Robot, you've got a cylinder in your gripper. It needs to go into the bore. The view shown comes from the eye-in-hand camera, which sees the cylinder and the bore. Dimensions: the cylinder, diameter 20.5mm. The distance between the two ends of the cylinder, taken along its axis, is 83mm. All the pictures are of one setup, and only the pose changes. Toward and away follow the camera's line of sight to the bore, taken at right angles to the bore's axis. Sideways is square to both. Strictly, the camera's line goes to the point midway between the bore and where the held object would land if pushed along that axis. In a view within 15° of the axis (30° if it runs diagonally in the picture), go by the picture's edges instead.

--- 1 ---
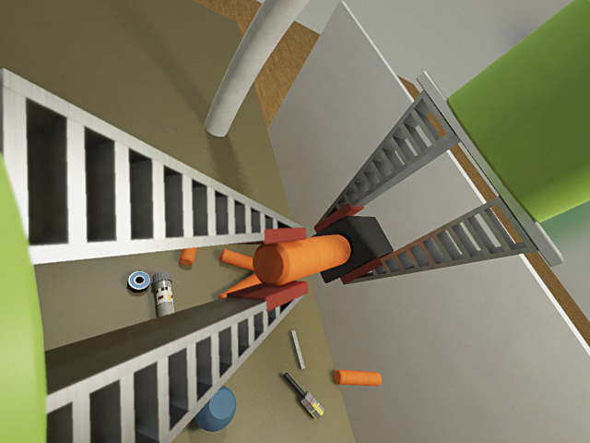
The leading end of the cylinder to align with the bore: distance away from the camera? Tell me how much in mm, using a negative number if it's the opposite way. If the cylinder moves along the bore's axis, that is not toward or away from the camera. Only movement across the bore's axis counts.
+6.0

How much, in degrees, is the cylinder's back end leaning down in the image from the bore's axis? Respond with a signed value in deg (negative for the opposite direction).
0.0

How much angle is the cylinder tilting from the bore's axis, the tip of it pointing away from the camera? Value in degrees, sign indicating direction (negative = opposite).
0.0
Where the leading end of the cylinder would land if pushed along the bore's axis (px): x=345, y=247

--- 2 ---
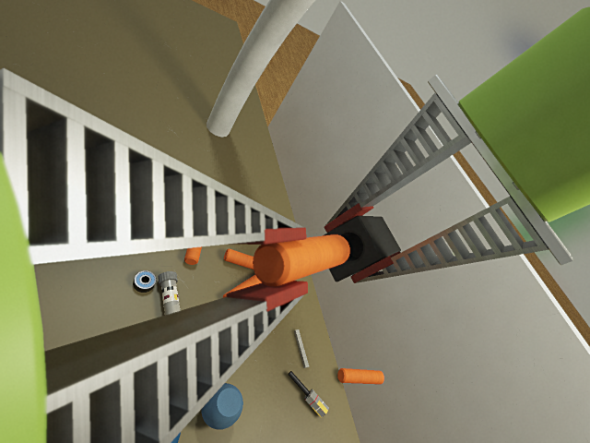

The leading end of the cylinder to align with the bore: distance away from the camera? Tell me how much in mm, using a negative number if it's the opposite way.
0.0

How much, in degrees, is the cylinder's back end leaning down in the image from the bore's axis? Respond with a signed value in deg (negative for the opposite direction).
0.0

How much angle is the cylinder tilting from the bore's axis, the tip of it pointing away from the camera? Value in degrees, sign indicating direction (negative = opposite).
0.0
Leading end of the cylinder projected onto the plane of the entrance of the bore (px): x=348, y=246

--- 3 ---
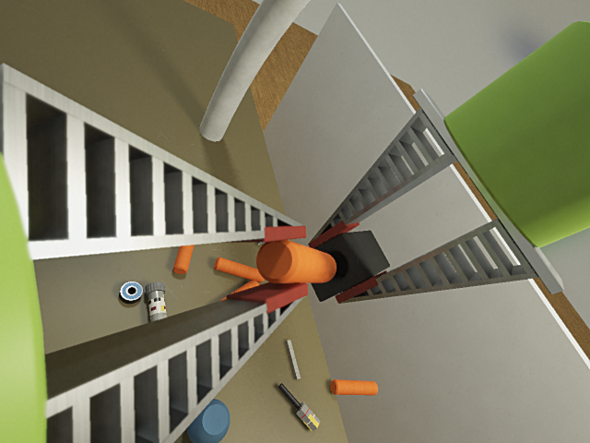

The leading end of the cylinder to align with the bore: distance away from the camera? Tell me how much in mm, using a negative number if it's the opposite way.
-2.9

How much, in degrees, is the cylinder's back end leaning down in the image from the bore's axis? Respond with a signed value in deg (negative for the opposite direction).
-6.6

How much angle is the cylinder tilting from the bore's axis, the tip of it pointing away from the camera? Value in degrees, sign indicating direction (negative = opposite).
+12.0
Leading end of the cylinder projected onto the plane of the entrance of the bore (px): x=328, y=265

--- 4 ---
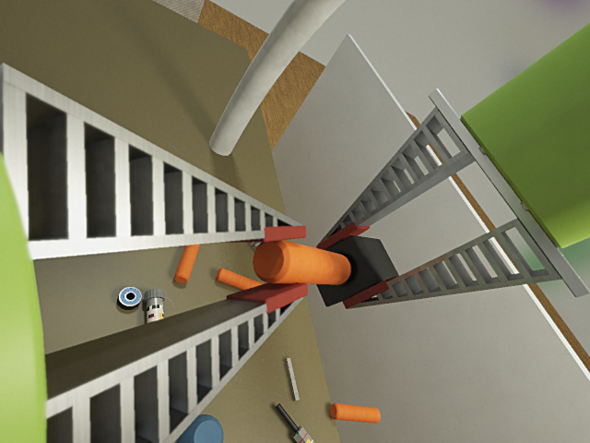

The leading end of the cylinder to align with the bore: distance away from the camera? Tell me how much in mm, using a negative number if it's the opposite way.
-0.3

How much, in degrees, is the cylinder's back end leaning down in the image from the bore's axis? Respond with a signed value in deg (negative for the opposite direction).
-5.5
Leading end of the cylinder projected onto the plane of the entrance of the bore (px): x=340, y=268

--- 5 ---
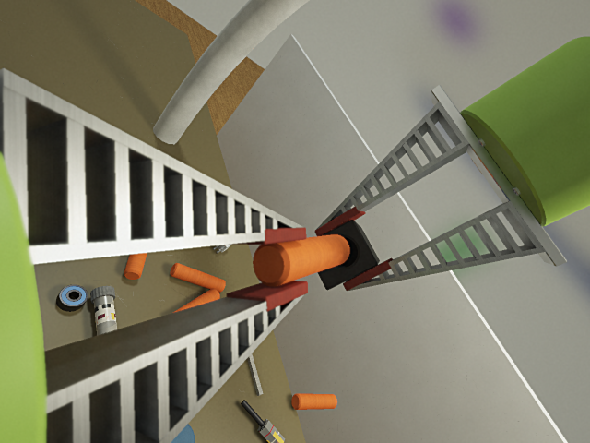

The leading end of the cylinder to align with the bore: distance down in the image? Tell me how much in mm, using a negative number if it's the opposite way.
+1.8

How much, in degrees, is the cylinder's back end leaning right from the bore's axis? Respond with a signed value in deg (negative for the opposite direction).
-12.9

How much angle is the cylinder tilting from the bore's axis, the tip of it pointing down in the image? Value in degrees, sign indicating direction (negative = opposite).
-4.9
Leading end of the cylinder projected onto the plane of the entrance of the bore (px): x=338, y=249

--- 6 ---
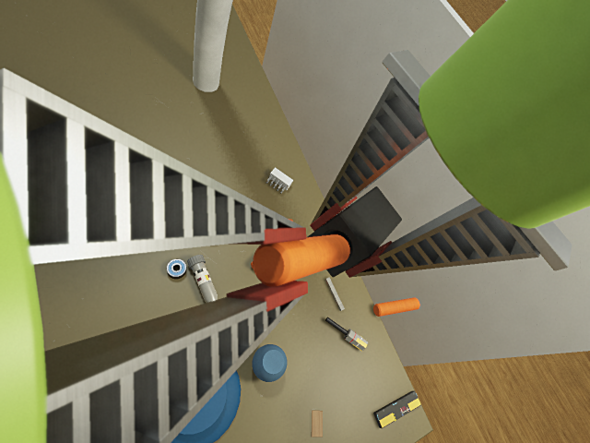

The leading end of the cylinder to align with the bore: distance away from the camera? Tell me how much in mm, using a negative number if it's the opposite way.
+5.8

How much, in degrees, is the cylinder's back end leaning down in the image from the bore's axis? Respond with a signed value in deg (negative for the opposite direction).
-10.9

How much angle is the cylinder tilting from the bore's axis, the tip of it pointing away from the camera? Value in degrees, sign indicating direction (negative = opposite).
+18.2
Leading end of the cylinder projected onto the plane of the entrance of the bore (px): x=343, y=242

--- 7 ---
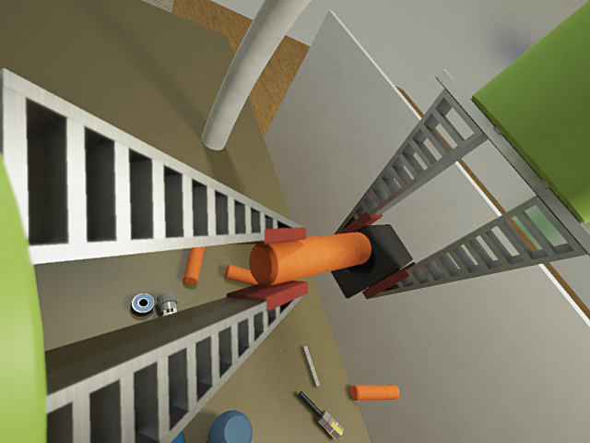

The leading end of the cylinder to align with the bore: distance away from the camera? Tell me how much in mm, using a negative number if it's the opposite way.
+7.3

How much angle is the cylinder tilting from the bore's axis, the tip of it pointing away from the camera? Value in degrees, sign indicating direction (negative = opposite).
-14.8
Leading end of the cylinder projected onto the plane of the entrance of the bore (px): x=364, y=246
